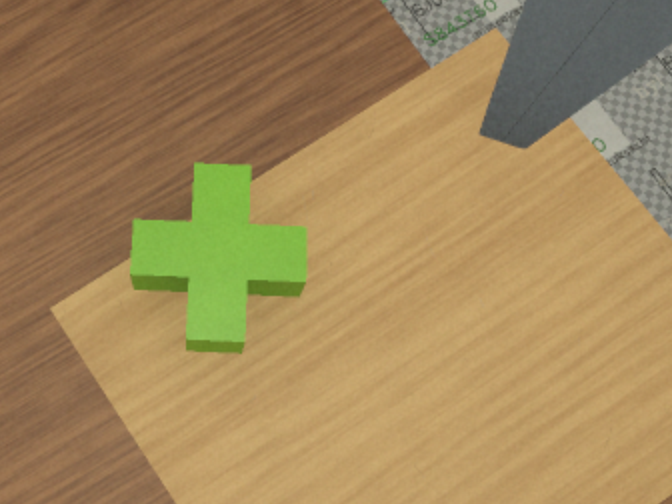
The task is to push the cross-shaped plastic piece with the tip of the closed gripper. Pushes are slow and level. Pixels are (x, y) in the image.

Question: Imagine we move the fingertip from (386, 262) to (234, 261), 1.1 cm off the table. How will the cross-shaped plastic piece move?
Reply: It slides along with almost no turn.
